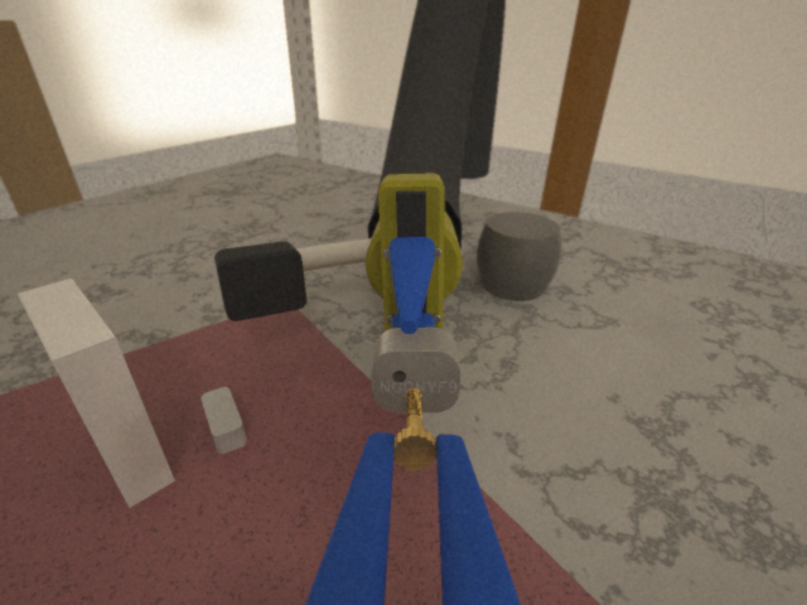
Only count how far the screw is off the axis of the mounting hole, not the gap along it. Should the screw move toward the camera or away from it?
away
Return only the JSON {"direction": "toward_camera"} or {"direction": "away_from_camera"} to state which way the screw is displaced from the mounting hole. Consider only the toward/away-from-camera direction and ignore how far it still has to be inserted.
{"direction": "toward_camera"}
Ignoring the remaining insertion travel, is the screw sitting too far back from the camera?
No.
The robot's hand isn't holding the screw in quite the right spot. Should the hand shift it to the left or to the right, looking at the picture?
It should shift it to the left.
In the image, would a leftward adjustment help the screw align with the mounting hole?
Yes
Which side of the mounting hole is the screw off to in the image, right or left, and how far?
Right, 4.4 mm
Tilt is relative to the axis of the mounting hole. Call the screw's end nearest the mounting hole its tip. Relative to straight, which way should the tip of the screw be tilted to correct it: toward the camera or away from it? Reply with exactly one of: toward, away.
toward
